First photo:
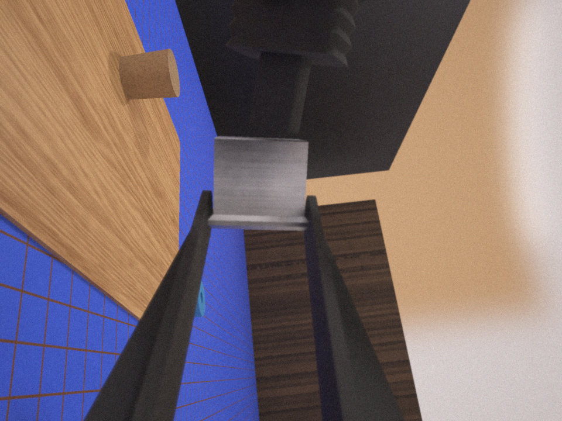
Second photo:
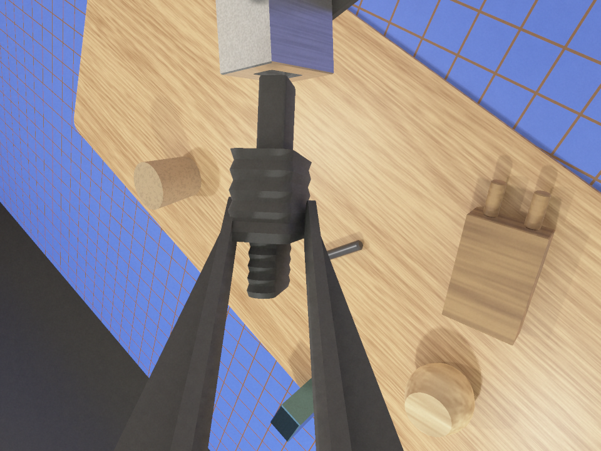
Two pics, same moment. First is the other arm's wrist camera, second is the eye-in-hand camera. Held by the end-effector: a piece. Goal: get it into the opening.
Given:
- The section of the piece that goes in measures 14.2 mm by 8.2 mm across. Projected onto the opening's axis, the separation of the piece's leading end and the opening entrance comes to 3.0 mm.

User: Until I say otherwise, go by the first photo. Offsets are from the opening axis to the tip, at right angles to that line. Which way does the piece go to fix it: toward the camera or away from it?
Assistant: Away from the camera, 3 mm.
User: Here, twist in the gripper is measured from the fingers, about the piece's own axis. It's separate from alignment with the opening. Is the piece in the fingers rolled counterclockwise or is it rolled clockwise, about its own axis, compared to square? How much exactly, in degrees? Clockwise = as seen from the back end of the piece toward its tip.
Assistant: 14 deg counterclockwise
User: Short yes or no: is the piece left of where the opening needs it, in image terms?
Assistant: No
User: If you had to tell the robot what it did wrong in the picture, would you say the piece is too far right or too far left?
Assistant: I'd say it's too far right.
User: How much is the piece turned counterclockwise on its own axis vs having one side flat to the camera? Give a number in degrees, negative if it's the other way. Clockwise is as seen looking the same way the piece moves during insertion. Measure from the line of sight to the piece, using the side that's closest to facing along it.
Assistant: -27
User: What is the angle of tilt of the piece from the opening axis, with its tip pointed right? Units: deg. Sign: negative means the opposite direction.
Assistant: -8
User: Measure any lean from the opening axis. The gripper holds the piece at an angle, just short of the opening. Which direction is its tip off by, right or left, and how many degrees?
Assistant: Left, 8 degrees
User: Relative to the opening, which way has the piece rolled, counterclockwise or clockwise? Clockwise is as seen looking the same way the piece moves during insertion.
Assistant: Clockwise
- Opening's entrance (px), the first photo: x=260, y=138
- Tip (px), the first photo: x=273, y=129
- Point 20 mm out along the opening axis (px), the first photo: x=262, y=72
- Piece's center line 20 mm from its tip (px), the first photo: x=285, y=62
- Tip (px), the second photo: x=278, y=81
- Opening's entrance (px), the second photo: x=278, y=74
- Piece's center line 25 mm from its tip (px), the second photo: x=274, y=166
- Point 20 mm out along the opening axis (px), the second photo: x=281, y=141
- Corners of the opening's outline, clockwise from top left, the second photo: x=251, y=74, x=271, y=69, x=304, y=75, x=284, y=79
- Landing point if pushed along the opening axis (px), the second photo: x=277, y=71
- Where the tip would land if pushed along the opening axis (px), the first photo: x=273, y=138
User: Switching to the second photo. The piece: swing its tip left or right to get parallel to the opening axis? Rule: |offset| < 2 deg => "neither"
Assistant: Left
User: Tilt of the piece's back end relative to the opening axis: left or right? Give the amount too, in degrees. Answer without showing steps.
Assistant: 5 deg left
